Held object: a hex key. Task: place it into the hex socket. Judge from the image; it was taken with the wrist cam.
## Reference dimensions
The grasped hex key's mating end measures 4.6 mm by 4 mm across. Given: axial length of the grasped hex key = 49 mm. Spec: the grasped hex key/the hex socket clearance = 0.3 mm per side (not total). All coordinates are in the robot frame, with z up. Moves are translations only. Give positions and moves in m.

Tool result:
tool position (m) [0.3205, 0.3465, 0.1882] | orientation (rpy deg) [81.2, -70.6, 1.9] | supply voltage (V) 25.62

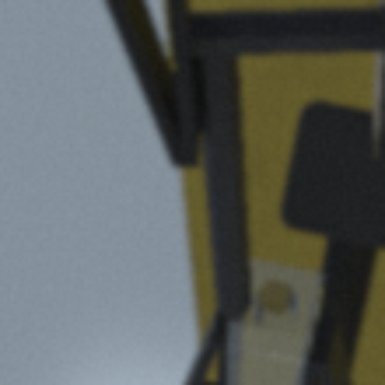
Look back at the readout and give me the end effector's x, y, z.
[0.3205, 0.3465, 0.1882]
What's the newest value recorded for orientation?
[81.2, -70.6, 1.9]
